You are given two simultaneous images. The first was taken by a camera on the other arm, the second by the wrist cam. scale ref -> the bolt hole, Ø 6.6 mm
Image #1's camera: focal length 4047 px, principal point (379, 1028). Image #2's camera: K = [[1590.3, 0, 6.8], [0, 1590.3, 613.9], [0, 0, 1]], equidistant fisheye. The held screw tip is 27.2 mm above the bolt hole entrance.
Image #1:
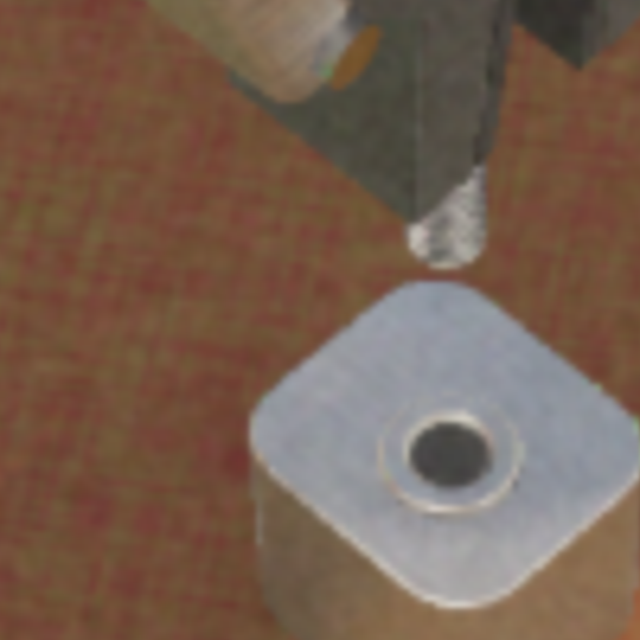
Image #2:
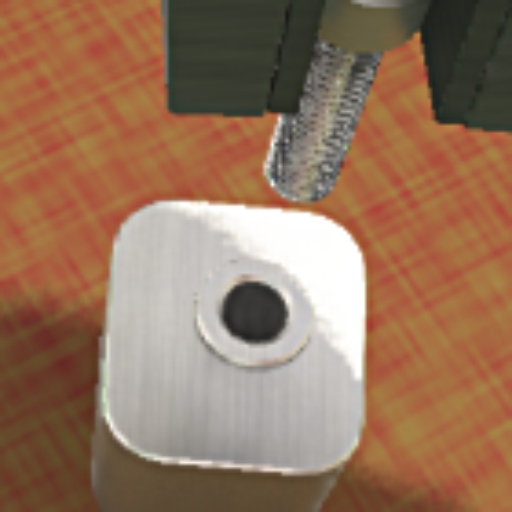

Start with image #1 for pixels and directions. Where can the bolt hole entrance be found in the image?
(449, 450)

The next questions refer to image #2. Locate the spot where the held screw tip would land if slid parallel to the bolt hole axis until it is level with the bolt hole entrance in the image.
(253, 314)

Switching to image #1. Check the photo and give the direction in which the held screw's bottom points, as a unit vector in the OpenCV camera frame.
[0.01, 0.45, 0.89]

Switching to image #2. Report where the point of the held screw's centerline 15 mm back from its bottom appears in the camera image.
(333, 71)

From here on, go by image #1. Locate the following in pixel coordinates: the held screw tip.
(446, 237)

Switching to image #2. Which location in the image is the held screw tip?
(300, 173)

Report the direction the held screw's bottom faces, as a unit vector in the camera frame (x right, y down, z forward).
[0.00, 0.25, 0.97]

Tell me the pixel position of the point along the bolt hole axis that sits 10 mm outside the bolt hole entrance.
(271, 262)

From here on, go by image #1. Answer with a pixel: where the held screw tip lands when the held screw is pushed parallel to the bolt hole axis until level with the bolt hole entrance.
(445, 445)

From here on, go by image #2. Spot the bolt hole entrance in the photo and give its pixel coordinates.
(255, 309)

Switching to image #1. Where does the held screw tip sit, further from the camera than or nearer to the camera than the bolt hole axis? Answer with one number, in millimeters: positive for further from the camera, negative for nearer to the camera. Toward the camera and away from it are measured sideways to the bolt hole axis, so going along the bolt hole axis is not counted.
+1

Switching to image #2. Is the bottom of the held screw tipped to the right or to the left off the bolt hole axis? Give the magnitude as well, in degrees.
0.0°
